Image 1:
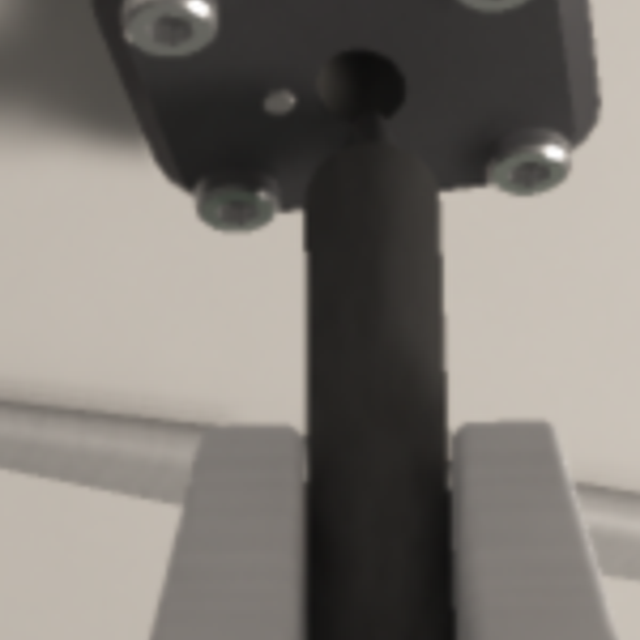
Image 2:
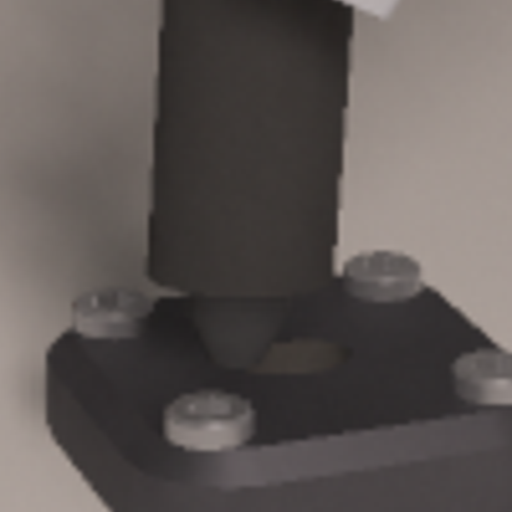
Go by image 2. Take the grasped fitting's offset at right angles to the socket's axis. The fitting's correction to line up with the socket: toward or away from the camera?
Away
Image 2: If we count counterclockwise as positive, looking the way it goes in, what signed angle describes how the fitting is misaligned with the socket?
-9°
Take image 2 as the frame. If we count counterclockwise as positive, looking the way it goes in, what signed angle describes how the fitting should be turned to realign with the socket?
9°
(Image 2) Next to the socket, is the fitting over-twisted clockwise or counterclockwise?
clockwise
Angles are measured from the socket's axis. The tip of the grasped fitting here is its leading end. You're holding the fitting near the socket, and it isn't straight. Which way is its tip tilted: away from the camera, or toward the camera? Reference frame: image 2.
toward
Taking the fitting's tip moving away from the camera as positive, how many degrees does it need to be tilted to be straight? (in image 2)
3°
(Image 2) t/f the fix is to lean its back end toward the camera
true
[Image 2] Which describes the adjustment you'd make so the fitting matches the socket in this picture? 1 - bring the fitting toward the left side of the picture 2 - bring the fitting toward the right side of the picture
2
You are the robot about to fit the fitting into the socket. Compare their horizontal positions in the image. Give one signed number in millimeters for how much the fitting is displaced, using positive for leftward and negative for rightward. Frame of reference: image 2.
+4.3 mm
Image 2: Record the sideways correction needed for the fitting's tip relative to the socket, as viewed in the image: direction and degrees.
Right, 3°
